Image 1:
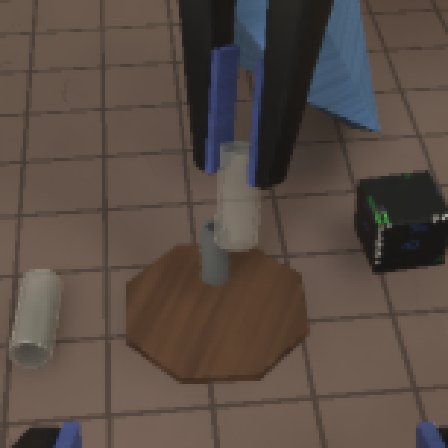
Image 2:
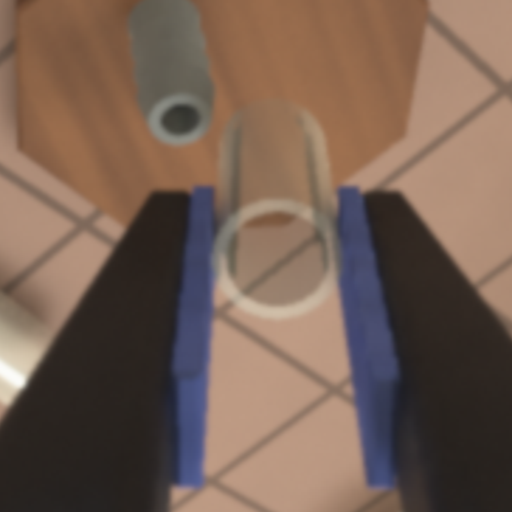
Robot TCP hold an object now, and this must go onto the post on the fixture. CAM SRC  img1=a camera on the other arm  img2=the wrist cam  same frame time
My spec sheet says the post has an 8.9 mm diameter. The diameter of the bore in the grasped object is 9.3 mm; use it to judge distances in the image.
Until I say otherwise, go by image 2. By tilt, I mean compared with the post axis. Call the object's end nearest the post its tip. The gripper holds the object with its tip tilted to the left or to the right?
The tip is tilted to the right.
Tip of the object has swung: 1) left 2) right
2
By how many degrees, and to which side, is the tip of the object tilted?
5° to the right
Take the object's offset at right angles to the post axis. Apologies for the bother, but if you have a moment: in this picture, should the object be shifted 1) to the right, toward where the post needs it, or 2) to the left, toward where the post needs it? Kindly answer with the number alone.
2
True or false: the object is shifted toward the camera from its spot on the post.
False
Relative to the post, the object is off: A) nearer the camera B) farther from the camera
B
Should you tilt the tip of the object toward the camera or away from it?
toward
